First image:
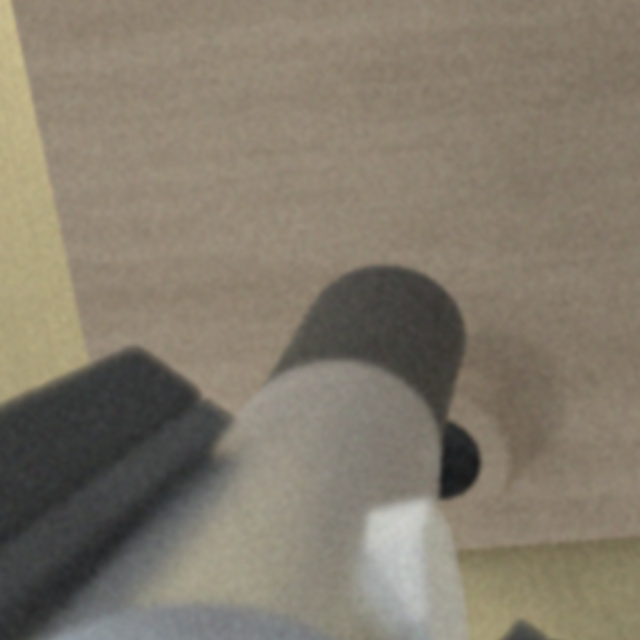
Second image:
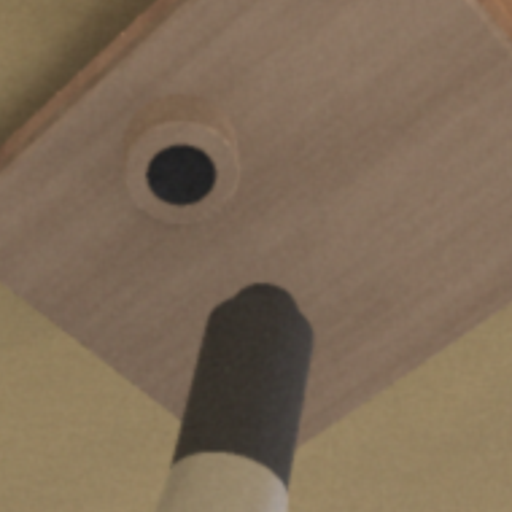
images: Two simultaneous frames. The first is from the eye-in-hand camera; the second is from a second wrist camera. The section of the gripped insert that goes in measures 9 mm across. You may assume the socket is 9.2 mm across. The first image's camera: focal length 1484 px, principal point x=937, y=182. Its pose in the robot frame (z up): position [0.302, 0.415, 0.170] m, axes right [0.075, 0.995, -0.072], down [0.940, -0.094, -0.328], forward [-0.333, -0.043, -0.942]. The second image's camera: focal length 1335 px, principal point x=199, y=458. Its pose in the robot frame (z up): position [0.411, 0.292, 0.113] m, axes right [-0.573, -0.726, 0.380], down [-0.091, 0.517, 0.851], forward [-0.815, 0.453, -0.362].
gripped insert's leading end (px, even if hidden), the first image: x=393, y=320
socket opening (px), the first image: x=438, y=459
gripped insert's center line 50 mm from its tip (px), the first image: x=291, y=564
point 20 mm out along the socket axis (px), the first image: x=360, y=542
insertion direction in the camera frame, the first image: [0.03, -0.20, 0.98]
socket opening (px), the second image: x=181, y=175
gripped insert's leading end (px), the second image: x=265, y=306
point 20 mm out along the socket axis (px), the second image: x=186, y=264
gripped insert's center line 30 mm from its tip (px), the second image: x=228, y=480
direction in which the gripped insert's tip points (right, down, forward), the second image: [0.18, -0.76, 0.63]
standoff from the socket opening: 10 mm
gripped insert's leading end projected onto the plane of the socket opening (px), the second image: x=260, y=265
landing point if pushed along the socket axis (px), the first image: x=429, y=293

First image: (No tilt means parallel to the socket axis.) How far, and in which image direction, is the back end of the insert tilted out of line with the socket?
14° to the right

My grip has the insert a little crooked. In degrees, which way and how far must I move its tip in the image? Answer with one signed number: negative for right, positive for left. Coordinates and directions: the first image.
-14°

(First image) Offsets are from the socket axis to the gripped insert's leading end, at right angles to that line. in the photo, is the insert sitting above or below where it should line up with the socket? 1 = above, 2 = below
1

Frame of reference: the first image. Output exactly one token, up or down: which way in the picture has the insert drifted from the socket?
up

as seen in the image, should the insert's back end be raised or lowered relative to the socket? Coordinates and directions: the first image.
it should be raised.

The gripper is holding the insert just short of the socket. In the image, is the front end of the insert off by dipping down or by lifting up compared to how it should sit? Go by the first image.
up

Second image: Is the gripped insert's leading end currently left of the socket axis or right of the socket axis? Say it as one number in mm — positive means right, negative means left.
+9

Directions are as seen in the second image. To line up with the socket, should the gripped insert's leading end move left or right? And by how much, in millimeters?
left, 9 mm

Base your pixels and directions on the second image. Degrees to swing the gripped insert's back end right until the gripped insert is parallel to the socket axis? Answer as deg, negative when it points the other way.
+13

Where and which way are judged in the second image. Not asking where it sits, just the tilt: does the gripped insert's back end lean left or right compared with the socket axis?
left
